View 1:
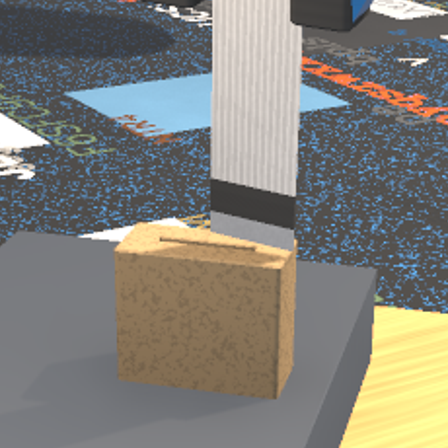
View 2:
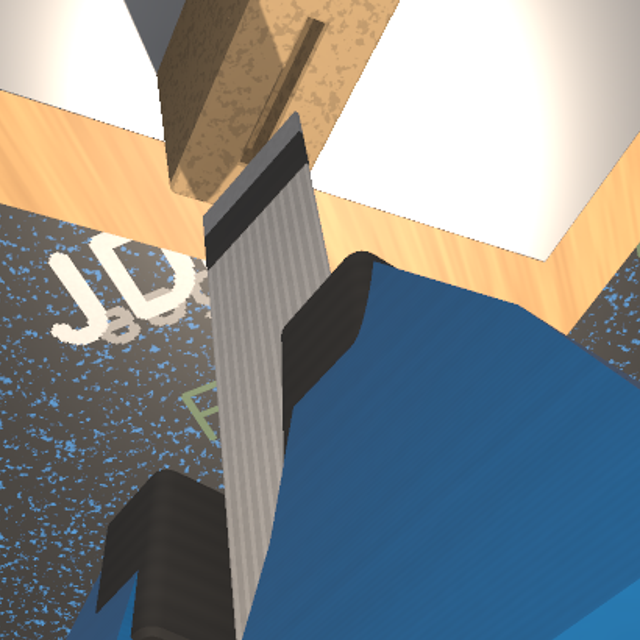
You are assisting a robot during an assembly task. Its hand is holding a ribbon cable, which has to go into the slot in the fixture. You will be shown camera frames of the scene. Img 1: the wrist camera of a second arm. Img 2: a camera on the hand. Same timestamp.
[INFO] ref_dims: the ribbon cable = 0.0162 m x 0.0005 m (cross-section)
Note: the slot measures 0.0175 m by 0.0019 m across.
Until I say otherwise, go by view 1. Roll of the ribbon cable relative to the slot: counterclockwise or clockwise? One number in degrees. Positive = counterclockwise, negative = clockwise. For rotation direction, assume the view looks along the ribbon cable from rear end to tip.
-15

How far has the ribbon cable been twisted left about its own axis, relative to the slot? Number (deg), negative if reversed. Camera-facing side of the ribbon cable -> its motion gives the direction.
+15

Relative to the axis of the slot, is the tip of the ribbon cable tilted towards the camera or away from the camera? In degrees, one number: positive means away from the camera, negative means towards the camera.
+3

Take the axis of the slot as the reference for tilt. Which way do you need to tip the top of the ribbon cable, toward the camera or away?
away

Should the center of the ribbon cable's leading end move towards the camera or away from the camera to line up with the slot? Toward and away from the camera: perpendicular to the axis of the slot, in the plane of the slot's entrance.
Away

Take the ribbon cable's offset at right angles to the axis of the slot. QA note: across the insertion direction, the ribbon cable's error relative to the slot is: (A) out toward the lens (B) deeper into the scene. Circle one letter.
A

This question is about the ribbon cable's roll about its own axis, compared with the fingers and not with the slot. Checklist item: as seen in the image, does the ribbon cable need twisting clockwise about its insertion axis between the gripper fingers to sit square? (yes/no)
No

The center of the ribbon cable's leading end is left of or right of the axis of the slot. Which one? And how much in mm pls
7.8 mm right

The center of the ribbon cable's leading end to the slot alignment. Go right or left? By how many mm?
7.8 mm left
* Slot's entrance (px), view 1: [206, 243]
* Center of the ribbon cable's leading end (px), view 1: [251, 241]
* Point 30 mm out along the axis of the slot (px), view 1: [207, 72]
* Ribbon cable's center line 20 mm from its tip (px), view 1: [254, 130]
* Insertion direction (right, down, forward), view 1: [-0.03, 0.89, 0.46]
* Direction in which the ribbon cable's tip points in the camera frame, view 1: [-0.04, 0.87, 0.50]
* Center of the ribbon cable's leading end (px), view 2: [249, 166]
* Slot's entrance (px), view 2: [281, 96]
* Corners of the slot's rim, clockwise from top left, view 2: [308, 17], [325, 24], [256, 168], [239, 163]
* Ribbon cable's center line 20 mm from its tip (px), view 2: [264, 280]
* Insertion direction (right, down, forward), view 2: [-0.13, -0.70, 0.70]
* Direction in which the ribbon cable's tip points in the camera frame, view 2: [-0.08, -0.71, 0.70]
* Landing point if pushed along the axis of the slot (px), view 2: [247, 159]
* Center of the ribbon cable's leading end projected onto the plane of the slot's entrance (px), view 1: [251, 248]
